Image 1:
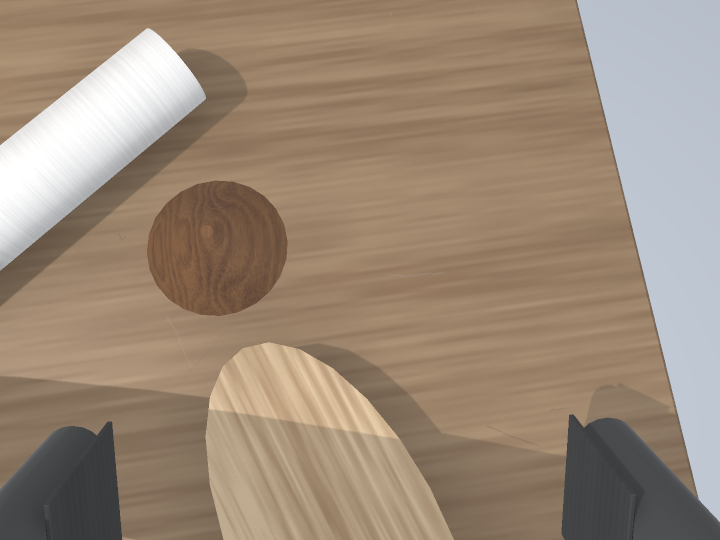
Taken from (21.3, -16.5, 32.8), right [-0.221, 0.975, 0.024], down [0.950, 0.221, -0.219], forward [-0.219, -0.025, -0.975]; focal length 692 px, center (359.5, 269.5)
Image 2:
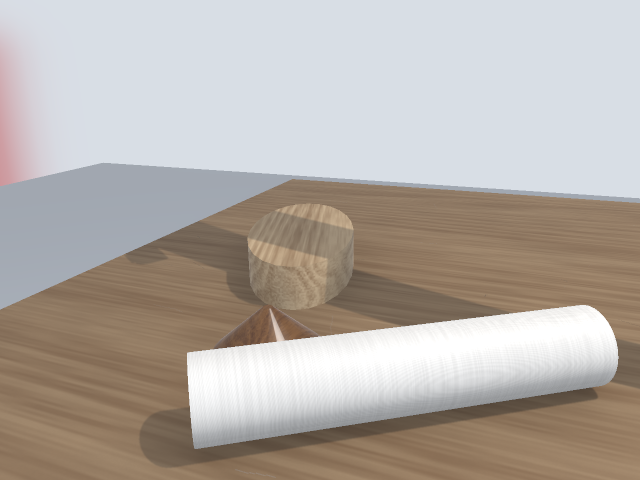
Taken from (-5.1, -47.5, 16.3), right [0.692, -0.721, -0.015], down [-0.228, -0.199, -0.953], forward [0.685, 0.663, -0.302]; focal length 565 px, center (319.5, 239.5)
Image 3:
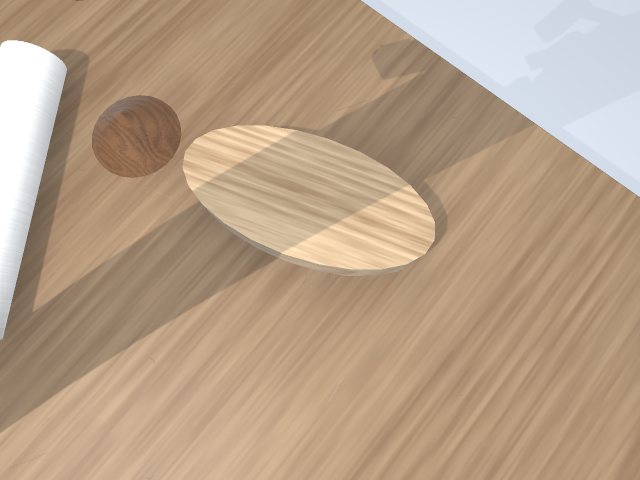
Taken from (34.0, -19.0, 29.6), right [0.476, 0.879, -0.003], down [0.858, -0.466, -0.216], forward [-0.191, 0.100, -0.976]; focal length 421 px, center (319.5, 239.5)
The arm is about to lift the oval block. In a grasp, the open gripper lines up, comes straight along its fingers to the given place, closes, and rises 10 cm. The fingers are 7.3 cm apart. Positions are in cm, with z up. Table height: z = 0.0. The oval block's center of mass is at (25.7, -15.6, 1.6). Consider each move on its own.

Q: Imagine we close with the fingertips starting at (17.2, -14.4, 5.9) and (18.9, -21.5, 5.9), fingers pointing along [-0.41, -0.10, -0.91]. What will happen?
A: The fingers miss it, and close on air.

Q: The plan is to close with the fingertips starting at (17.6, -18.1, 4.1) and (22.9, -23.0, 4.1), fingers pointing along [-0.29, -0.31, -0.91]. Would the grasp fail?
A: Yes.
